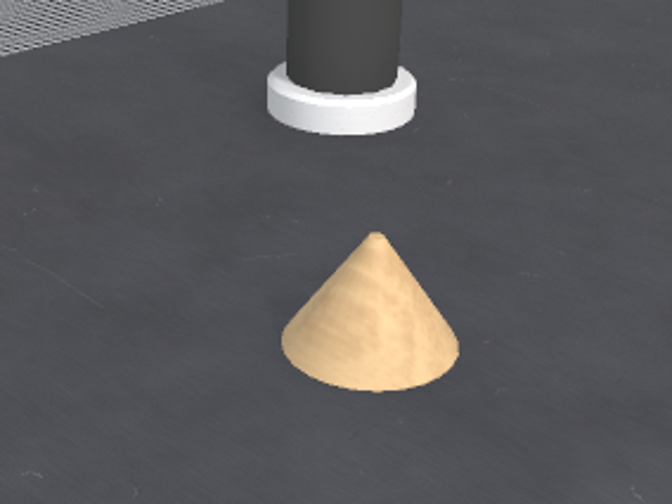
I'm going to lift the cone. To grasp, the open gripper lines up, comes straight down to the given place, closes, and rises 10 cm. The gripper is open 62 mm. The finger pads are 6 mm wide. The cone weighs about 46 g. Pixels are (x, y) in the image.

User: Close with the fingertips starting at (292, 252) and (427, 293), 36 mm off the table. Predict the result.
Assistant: It slips out of the fingers as they lift.
